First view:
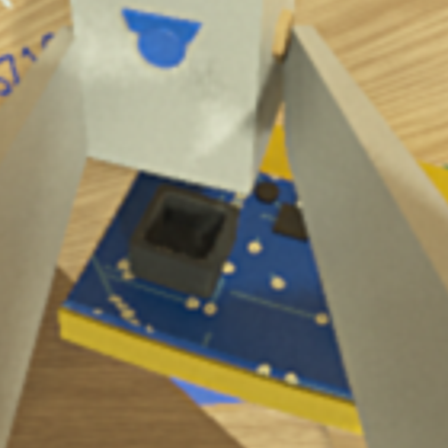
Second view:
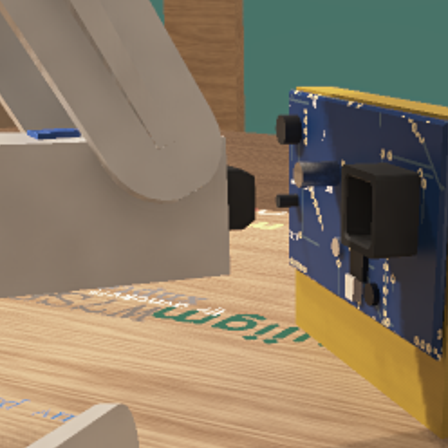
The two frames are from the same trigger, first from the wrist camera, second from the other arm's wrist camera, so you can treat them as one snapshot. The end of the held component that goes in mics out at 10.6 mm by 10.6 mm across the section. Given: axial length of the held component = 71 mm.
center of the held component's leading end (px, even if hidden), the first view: (190, 159)
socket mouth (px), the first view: (185, 225)
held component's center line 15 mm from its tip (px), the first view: (191, 87)
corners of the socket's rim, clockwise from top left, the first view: (166, 191), (228, 210), (206, 260), (141, 239)
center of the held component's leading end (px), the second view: (247, 195)
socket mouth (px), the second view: (357, 210)
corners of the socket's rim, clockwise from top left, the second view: (345, 174), (371, 184), (369, 248), (344, 235)
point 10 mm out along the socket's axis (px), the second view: (308, 213)
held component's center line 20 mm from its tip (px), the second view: (137, 202)
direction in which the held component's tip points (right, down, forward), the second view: [0.89, -0.13, 0.44]
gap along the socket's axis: 21.3 mm
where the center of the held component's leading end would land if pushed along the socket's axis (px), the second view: (355, 190)
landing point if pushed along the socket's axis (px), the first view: (184, 242)

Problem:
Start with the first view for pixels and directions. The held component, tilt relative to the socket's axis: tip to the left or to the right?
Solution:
right

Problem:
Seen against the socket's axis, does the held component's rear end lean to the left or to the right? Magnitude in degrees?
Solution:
left, 3°

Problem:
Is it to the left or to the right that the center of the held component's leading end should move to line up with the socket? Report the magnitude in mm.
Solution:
0.0 mm

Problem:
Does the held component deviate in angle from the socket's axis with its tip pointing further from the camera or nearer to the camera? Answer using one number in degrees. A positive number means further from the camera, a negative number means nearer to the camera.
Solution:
-1

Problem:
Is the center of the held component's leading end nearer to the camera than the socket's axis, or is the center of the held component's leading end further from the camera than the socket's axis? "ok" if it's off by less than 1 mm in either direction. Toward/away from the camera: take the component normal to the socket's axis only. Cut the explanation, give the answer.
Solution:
nearer

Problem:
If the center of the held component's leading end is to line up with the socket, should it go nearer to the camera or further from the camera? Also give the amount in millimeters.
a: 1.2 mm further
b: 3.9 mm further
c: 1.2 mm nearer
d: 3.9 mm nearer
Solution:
b

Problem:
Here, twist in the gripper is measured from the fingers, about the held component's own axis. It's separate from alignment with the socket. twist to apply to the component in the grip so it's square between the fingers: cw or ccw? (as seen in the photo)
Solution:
ccw

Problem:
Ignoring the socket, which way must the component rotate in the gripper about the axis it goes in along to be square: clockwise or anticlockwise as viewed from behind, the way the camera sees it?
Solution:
anticlockwise
